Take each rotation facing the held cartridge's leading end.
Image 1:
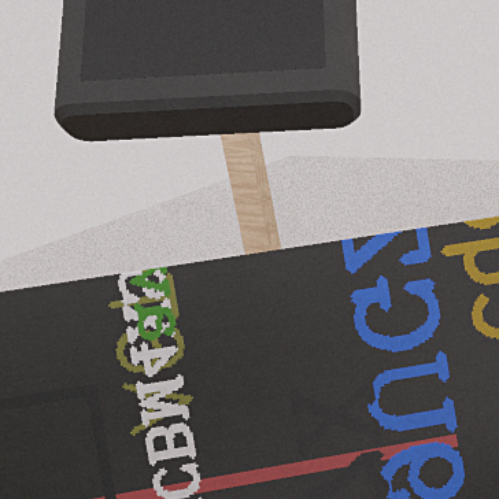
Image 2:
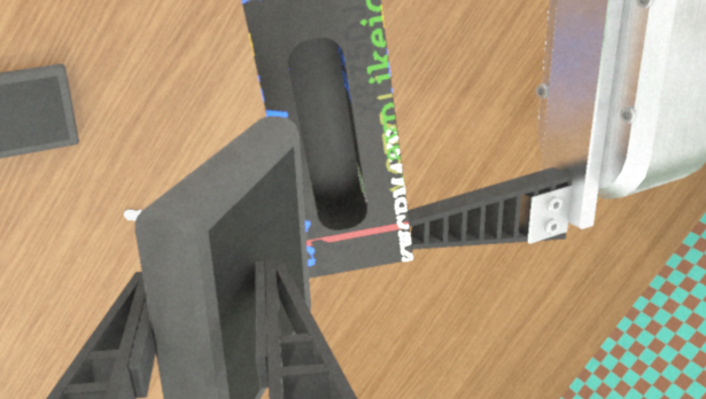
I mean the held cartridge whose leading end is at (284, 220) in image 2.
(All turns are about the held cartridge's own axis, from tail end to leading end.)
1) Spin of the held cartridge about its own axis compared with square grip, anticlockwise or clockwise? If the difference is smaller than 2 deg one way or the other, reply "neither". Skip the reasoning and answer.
neither
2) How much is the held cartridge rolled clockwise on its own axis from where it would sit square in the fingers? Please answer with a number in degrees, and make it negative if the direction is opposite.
-1
